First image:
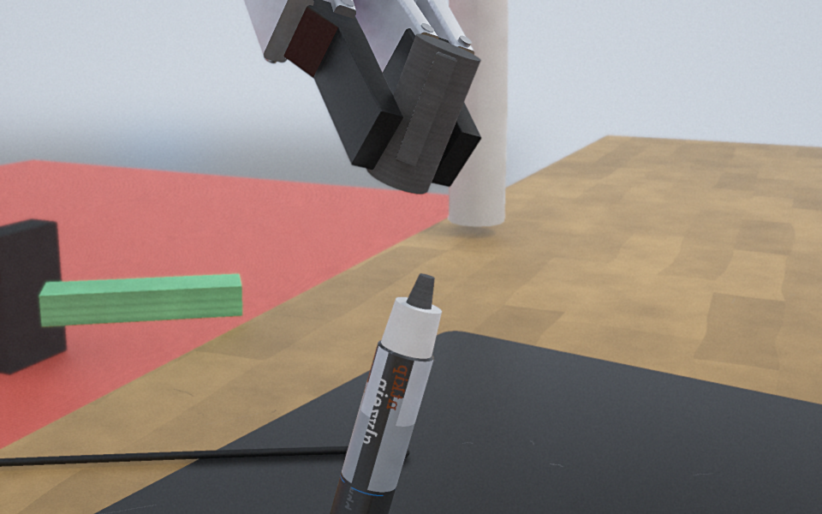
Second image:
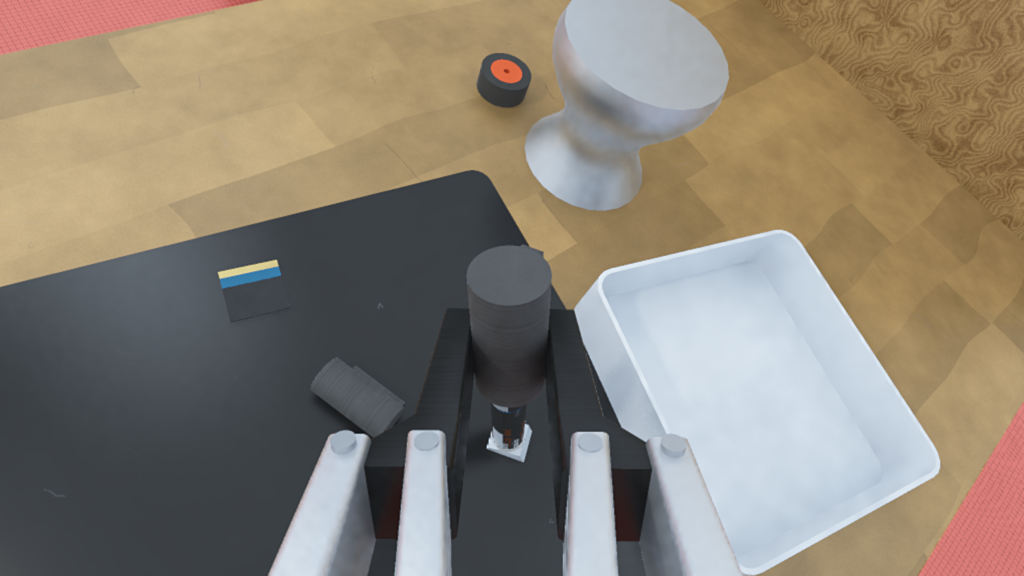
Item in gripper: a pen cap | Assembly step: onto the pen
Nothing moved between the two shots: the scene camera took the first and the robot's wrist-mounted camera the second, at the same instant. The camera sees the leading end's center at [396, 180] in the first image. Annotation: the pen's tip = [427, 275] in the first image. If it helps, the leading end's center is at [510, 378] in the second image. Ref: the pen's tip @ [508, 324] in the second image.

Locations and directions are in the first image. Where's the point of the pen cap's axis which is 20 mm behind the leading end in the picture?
[421, 116]
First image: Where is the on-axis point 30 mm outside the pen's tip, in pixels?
[457, 169]
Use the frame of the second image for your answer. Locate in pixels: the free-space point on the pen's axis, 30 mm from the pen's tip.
[508, 274]
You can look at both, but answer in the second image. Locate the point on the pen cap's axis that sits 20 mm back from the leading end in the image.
[509, 332]
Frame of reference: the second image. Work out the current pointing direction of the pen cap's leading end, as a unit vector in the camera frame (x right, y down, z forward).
[0.00, 0.69, 0.72]
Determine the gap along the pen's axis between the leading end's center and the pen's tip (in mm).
20
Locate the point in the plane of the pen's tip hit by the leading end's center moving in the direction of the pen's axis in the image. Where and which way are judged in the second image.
[509, 405]
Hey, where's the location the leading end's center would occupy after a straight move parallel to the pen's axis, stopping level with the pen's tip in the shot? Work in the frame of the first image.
[378, 246]
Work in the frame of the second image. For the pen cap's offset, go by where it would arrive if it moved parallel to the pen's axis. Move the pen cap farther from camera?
Yes
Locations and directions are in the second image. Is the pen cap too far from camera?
No
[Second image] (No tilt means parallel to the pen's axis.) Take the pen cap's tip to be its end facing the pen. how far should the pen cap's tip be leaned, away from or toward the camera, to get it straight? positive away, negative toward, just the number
+11°
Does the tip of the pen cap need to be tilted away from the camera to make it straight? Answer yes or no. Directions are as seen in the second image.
yes
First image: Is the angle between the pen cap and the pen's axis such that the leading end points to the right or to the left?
Left
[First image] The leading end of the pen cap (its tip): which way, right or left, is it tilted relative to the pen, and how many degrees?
Left, 6°
